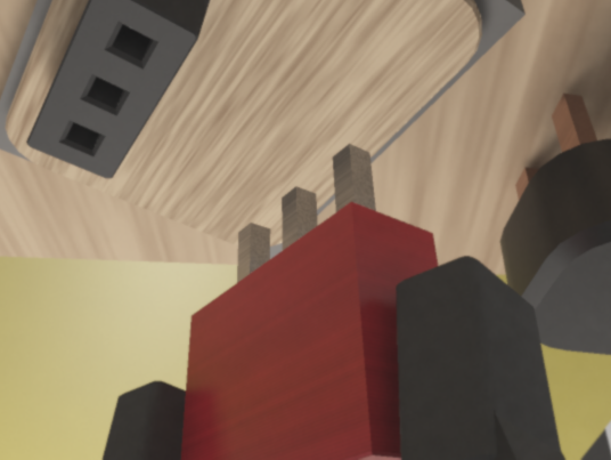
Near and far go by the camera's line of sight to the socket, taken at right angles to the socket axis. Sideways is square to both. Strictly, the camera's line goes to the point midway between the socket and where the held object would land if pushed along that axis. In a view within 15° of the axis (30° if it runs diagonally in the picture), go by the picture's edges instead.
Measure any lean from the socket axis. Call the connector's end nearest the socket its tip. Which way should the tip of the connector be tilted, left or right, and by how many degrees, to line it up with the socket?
Right, 8 degrees
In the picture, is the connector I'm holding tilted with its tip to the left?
Yes
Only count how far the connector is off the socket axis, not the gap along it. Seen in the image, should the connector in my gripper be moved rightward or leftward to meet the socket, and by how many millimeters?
Leftward, 31.9 mm
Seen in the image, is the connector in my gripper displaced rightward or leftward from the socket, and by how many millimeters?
Rightward, 31.9 mm
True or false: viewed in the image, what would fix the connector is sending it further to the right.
False
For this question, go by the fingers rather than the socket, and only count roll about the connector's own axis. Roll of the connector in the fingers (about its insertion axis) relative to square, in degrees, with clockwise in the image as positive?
-11°
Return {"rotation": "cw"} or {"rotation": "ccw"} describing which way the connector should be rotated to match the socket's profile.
{"rotation": "ccw"}
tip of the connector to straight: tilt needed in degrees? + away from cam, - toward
+7°
